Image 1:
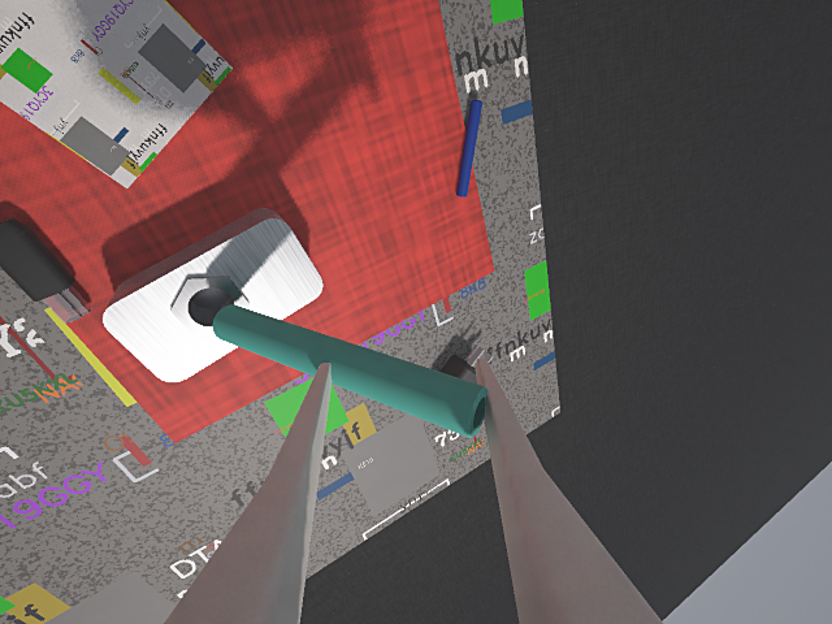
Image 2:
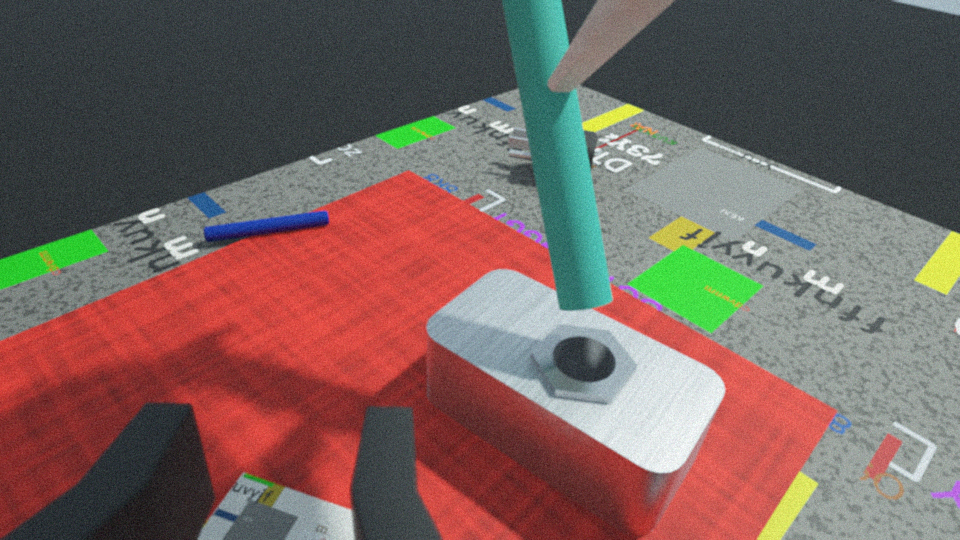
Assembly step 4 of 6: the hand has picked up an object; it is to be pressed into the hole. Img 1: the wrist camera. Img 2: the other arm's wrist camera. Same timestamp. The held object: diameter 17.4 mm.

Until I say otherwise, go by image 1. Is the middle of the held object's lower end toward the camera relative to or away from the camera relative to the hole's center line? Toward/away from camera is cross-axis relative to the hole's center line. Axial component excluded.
Away
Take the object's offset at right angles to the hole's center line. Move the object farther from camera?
No
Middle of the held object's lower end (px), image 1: [229, 322]
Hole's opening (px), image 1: [211, 307]
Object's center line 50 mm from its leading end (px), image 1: [308, 351]
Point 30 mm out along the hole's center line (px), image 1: [213, 332]
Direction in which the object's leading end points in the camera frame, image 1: [-0.87, -0.22, 0.45]
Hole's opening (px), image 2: [584, 358]
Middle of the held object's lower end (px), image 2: [585, 303]
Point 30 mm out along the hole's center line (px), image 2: [599, 288]
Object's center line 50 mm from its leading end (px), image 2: [557, 148]
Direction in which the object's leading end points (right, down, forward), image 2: [0.19, 0.97, 0.13]
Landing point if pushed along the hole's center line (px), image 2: [577, 343]
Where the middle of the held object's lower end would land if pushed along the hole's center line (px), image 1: [227, 309]
